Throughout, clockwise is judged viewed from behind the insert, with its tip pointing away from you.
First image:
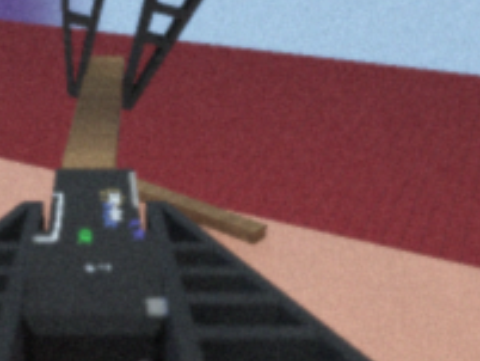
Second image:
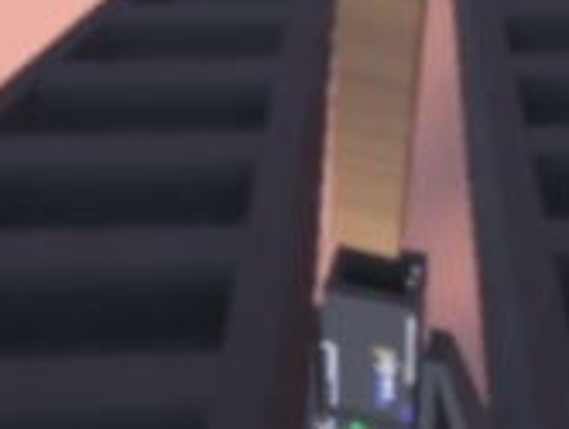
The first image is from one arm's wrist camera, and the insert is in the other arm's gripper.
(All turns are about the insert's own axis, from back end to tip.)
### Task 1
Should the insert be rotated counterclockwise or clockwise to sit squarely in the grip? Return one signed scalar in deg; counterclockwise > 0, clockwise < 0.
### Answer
15

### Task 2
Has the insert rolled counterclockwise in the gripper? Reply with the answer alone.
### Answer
No
